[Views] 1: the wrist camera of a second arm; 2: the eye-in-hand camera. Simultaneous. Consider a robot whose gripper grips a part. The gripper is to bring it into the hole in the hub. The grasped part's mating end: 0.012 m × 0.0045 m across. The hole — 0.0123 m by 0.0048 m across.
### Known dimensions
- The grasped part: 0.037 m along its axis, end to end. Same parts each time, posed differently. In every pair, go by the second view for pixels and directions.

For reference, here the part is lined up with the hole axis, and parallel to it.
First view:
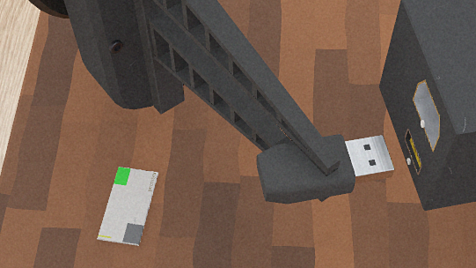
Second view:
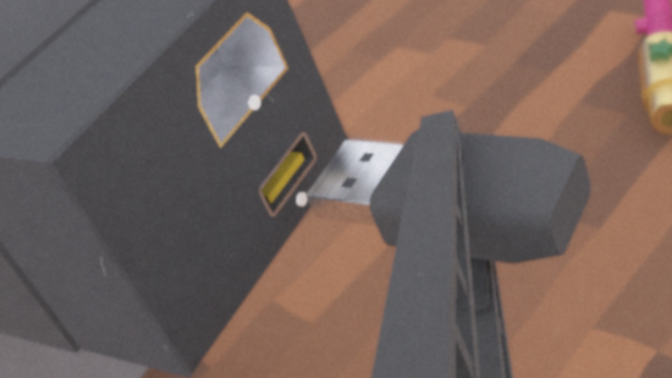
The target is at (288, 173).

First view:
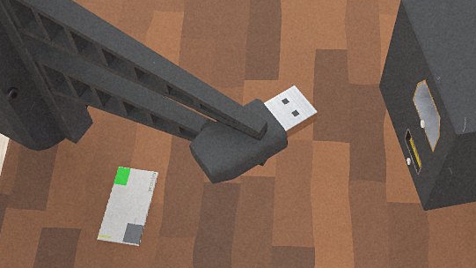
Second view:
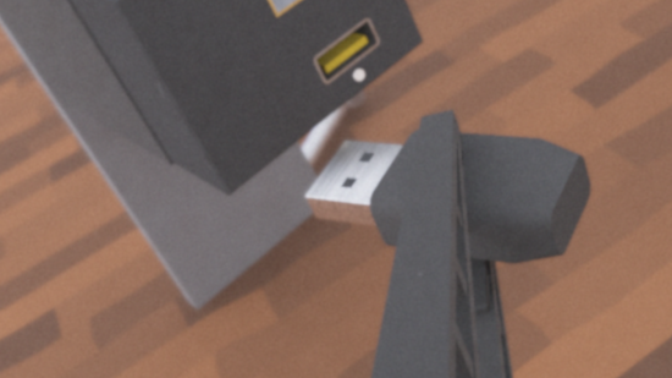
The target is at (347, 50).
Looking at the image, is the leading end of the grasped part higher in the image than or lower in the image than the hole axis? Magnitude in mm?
lower, 19.7 mm
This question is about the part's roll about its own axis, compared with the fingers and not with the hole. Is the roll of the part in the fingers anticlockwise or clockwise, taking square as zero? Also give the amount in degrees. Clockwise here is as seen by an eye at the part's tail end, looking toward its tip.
0°
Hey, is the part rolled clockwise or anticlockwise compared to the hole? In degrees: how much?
0°
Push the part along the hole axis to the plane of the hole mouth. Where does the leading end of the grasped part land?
(243, 135)
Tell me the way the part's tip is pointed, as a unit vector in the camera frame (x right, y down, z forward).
[-0.86, -0.04, 0.51]
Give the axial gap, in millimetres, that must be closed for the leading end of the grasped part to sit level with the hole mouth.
25.9 mm

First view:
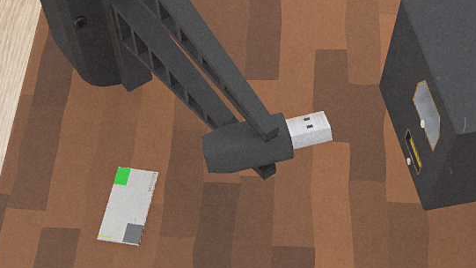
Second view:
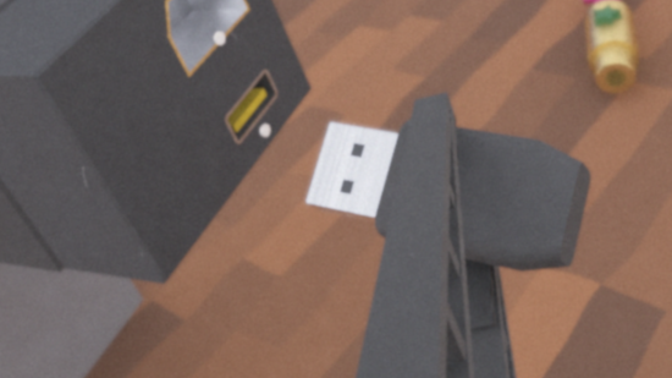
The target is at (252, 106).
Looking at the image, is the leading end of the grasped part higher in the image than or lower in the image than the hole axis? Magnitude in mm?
lower, 8.5 mm
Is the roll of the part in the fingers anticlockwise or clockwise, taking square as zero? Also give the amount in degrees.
anticlockwise, 31°
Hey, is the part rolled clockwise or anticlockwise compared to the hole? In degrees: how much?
anticlockwise, 31°
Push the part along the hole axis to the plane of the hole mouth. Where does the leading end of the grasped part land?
(206, 157)
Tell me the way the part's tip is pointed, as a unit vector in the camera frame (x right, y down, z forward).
[-0.90, -0.13, 0.42]
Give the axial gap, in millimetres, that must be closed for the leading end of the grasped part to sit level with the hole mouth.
21.8 mm

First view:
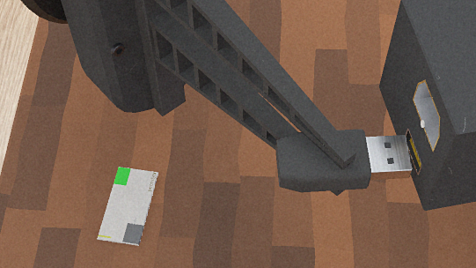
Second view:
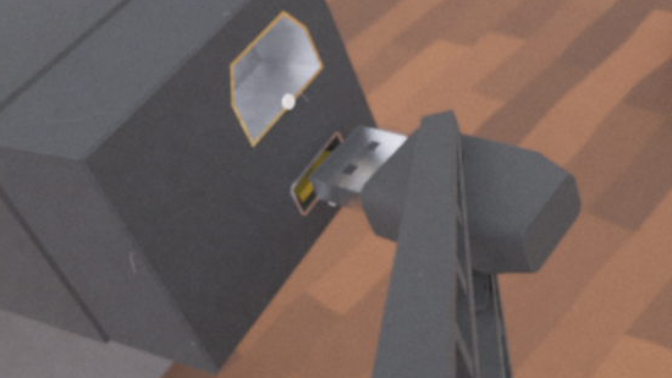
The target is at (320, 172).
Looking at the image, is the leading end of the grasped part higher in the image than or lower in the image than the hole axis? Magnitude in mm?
higher, 2.1 mm
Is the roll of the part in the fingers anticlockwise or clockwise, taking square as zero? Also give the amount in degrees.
0°
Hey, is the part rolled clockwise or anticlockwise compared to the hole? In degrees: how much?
0°
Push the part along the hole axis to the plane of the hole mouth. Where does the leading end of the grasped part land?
(324, 159)
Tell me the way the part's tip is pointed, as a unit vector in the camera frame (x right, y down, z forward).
[-0.76, -0.16, 0.63]
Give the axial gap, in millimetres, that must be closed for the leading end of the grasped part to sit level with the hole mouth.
2.5 mm
